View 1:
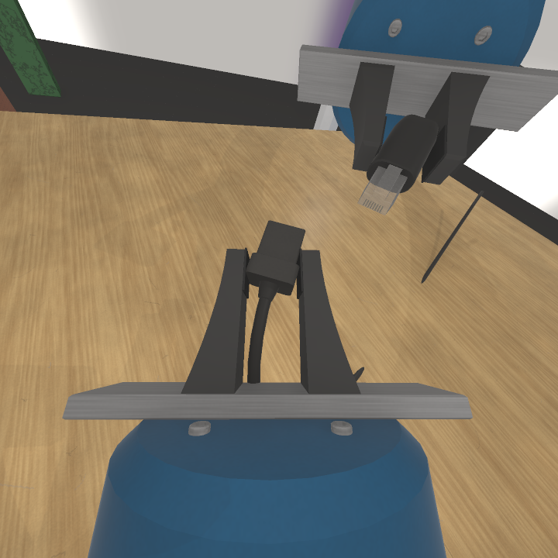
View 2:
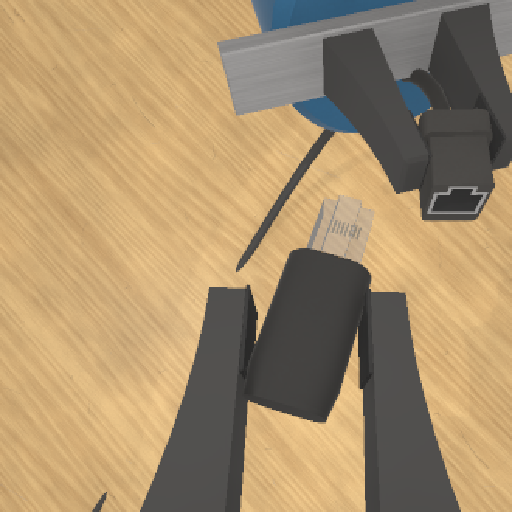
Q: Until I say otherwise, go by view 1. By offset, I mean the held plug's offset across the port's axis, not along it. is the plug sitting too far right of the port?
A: yes

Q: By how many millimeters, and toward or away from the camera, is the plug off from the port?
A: 11.6 mm toward the camera.

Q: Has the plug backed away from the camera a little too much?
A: No

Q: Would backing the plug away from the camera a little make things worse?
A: No

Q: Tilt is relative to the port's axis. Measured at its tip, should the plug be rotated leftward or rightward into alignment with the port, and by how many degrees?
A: Rightward, 16°
